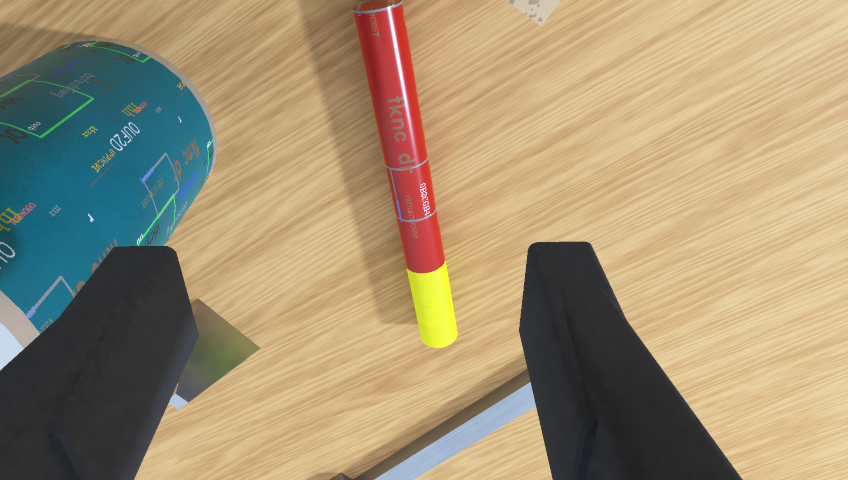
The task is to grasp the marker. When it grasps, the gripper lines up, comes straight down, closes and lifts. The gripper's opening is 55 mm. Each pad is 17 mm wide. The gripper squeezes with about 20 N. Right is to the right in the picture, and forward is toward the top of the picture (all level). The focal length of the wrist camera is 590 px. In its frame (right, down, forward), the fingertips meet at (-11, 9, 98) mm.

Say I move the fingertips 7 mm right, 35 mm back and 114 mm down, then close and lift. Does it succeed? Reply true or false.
false

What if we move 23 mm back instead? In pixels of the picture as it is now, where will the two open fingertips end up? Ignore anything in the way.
(215, 391) and (511, 387)

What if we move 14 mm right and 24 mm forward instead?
(253, 159) and (636, 156)

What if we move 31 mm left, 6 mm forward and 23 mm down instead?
(55, 195) and (344, 192)

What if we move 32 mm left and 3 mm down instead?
(4, 284) and (332, 281)

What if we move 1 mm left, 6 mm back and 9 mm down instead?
(208, 290) and (508, 286)

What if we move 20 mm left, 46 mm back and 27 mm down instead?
(184, 374) and (409, 371)

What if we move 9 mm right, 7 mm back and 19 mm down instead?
(274, 261) and (551, 258)
